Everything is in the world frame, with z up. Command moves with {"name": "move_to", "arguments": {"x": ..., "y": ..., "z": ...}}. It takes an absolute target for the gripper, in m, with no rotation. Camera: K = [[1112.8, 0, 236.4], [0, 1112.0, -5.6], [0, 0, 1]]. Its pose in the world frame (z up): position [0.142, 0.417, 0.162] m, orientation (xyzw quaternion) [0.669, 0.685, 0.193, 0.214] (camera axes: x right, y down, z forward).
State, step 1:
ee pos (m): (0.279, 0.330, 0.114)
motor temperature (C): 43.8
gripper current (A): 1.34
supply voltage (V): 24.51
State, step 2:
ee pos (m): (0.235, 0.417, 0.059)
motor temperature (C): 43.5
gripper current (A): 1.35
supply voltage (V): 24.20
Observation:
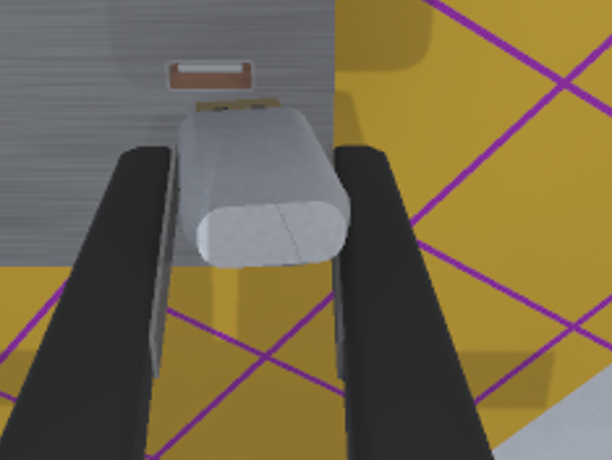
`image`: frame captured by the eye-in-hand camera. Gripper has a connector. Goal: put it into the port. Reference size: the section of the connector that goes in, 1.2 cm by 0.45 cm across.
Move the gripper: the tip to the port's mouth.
{"name": "move_to", "arguments": {"x": 0.235, "y": 0.413, "z": 0.051}}

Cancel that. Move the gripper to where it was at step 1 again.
{"name": "move_to", "arguments": {"x": 0.279, "y": 0.330, "z": 0.114}}

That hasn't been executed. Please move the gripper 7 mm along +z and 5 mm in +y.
{"name": "move_to", "arguments": {"x": 0.235, "y": 0.422, "z": 0.066}}
